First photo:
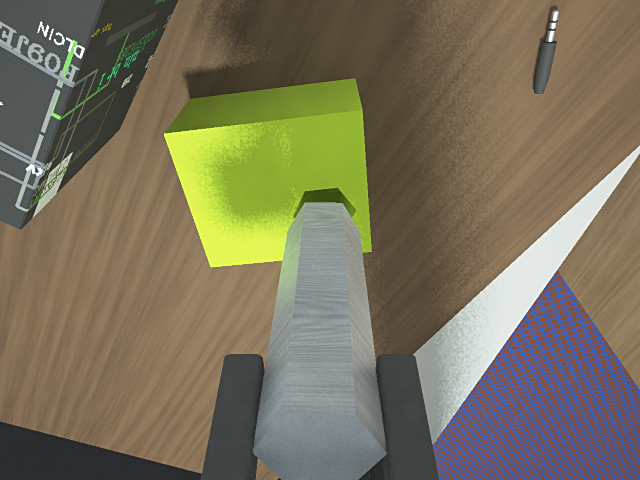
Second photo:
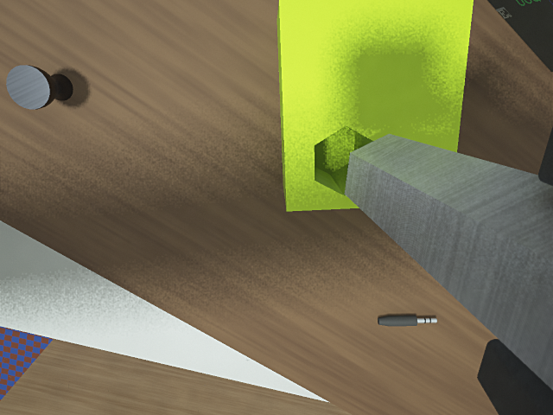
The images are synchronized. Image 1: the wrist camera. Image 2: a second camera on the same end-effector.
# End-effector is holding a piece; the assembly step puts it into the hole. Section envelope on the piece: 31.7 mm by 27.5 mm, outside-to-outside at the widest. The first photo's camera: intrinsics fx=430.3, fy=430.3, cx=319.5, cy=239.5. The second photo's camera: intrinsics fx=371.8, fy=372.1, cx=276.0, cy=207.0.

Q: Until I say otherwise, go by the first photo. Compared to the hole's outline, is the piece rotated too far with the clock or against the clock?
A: with
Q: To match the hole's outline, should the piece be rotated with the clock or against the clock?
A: against
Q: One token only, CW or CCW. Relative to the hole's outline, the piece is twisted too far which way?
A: CW
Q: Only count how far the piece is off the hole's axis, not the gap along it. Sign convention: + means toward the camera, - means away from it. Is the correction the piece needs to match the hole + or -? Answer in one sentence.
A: The correction is -.
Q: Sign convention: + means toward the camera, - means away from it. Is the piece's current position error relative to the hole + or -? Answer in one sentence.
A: The error is +.
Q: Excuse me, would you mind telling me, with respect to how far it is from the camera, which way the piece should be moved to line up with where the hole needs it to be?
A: Farther from the camera
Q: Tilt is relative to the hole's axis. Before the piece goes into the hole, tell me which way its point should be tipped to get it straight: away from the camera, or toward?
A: Toward
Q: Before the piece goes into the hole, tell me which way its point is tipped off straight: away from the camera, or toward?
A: Away
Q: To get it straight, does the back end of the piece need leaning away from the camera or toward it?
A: Away from the camera
